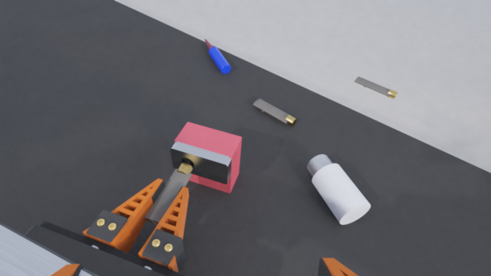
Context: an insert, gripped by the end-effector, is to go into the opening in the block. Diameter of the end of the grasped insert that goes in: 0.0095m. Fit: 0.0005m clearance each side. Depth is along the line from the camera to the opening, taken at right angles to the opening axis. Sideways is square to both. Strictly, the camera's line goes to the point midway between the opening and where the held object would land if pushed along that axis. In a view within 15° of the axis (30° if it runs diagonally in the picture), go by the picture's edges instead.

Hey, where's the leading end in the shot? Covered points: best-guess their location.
[187, 166]
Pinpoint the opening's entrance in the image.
[187, 162]
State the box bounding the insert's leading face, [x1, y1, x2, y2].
[181, 162, 192, 170]
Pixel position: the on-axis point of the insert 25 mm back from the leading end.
[171, 191]
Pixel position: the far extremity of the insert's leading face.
[185, 169]
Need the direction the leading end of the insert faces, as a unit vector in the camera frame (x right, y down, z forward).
[0.32, -0.66, 0.68]
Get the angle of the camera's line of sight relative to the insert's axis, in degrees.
56.8
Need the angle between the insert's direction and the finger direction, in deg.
0.0
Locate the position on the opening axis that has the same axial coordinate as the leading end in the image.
[186, 164]
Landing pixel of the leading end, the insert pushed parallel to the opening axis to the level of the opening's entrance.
[188, 164]
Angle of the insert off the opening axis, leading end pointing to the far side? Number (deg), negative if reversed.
0.0
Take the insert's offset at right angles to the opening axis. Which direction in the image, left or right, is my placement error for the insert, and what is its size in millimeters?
Right, 1 mm
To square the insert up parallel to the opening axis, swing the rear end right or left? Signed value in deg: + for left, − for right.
0.0
